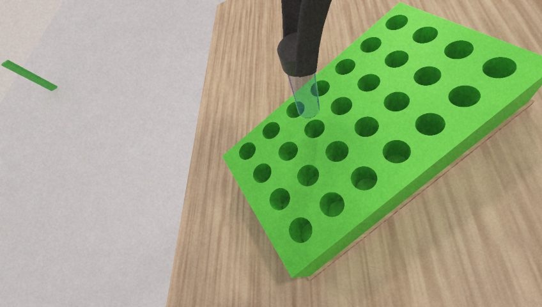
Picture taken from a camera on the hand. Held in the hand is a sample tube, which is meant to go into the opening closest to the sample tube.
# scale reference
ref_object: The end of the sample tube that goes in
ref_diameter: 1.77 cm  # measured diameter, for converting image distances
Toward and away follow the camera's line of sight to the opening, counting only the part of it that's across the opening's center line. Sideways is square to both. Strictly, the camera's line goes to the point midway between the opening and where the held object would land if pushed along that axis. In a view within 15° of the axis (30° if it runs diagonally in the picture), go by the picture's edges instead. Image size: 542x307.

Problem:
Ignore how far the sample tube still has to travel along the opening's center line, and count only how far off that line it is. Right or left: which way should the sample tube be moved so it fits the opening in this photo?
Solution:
left
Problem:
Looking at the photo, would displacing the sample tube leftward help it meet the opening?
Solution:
Yes
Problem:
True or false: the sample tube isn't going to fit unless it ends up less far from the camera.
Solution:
True
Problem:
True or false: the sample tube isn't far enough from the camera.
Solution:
False
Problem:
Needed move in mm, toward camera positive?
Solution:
5.5 mm
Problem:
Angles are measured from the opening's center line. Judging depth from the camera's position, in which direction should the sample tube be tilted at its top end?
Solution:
Away from the camera's position
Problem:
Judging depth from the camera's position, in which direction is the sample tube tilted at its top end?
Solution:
Toward the camera's position
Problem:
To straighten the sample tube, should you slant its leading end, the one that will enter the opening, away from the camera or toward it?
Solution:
toward
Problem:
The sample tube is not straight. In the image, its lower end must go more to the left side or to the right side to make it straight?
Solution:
right
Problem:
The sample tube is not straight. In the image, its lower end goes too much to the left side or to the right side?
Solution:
left
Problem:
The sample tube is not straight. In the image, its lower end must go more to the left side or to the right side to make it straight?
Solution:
right
